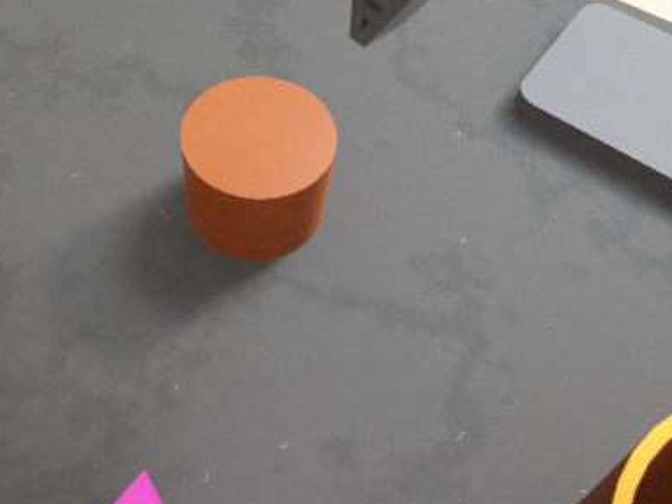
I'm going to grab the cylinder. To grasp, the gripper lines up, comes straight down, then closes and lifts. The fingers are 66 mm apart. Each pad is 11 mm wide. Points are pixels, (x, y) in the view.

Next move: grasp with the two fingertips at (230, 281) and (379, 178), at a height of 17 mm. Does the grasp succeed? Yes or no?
No
